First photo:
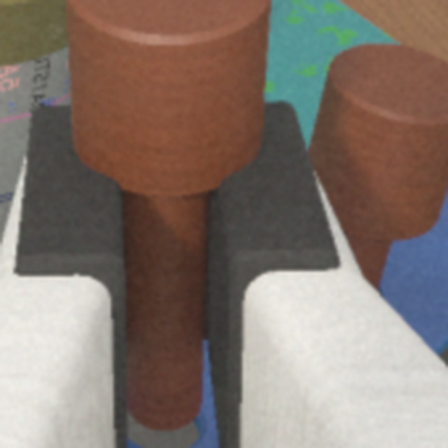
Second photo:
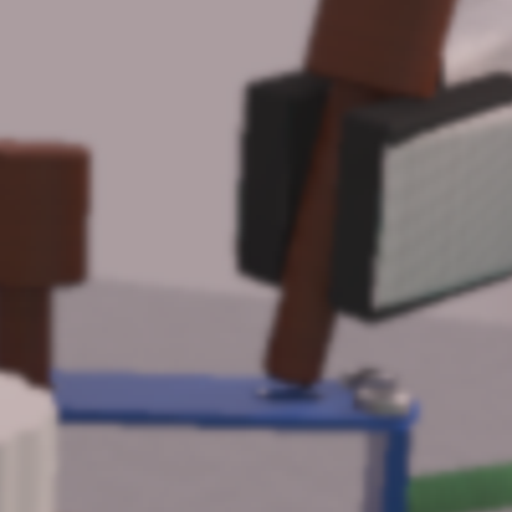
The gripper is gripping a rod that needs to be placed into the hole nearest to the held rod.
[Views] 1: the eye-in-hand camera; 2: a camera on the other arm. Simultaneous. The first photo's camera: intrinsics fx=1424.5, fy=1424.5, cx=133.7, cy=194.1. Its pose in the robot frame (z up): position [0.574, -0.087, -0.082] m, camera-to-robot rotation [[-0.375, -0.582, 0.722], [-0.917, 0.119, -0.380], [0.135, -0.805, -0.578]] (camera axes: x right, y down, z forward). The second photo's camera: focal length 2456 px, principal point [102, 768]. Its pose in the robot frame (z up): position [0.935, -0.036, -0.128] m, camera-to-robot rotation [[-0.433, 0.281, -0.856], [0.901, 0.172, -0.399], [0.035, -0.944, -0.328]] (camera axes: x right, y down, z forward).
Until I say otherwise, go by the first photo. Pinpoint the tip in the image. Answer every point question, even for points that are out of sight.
[163, 406]
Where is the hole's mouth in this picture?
[161, 419]
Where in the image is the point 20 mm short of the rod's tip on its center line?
[165, 265]
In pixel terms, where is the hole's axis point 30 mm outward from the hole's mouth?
[212, 172]
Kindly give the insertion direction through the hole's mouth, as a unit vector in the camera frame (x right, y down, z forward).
[-0.14, 0.80, 0.58]
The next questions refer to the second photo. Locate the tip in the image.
[288, 381]
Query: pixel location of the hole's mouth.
[288, 395]
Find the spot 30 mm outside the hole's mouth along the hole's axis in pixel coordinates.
[303, 137]
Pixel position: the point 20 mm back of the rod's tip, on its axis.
[331, 215]
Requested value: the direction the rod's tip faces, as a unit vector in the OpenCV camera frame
[-0.22, 0.91, 0.34]
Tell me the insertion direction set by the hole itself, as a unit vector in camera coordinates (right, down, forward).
[-0.03, 0.94, 0.33]
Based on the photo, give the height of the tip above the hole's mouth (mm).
1.7
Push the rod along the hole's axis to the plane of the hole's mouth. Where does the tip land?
[288, 395]
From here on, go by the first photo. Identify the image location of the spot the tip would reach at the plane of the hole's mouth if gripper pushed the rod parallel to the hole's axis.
[161, 419]
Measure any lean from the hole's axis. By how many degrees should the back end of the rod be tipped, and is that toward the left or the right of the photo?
7°, toward the right.
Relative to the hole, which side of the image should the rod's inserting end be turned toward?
Left
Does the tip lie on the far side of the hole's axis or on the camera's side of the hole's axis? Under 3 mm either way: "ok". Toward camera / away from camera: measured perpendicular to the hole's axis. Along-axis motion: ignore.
ok
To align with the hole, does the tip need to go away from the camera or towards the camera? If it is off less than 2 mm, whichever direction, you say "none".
none
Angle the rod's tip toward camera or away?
toward
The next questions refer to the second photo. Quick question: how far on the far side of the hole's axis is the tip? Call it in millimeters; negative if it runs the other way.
-0.1
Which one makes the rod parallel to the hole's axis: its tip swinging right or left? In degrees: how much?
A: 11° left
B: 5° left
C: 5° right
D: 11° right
D
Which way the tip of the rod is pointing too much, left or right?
It points too much to the left.
